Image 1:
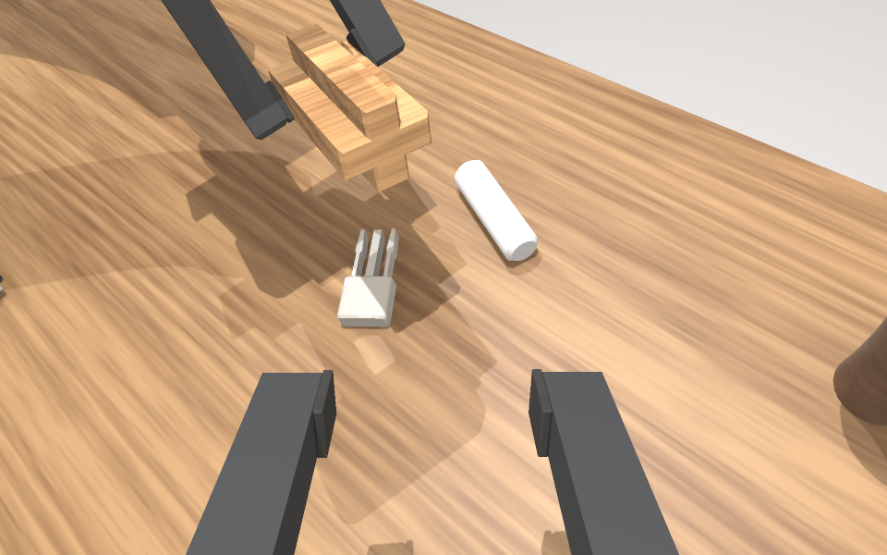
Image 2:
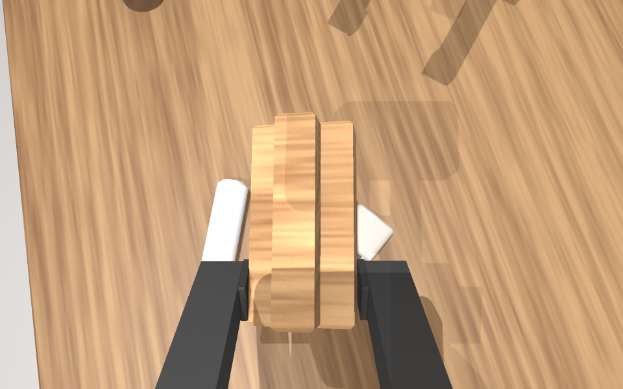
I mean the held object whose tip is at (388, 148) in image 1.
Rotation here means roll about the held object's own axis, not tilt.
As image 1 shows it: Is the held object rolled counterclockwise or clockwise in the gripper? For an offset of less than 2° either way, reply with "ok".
clockwise
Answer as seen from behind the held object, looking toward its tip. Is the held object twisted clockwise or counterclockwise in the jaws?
counterclockwise
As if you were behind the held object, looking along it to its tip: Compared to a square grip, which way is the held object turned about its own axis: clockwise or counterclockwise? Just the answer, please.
counterclockwise
